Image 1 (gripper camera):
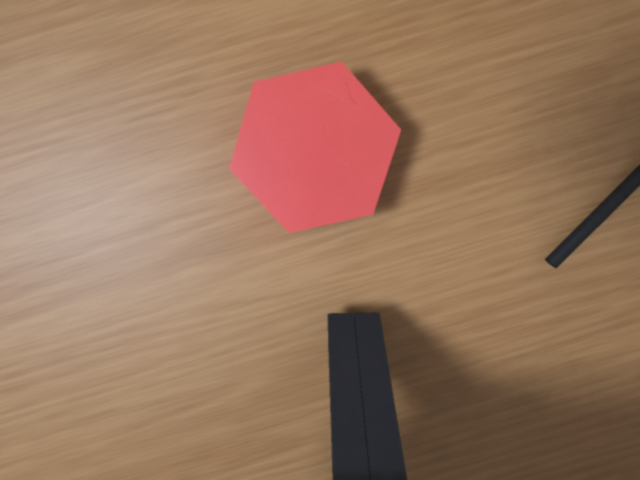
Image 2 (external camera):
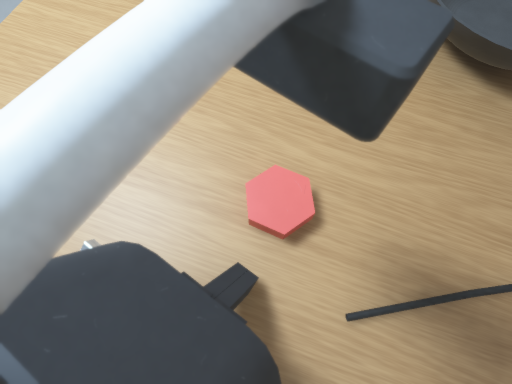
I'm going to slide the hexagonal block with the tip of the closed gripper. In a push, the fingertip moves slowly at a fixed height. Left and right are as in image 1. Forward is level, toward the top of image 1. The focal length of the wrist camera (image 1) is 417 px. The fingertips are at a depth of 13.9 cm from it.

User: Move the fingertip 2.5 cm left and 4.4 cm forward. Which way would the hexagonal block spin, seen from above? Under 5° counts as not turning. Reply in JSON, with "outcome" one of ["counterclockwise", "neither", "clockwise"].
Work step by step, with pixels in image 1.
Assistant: The push goes from (352, 323) to (274, 189).
In image 1, it goes mostly up.
The center of mass is at (314, 151).
The push's line passes left of the center of mass.
Pushing up, left of the center of mass, turns it clockwise.
Answer: {"outcome": "clockwise"}

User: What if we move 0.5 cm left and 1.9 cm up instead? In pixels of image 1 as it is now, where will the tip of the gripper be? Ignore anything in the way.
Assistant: (340, 346)

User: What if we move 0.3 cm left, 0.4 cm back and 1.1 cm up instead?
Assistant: (346, 347)
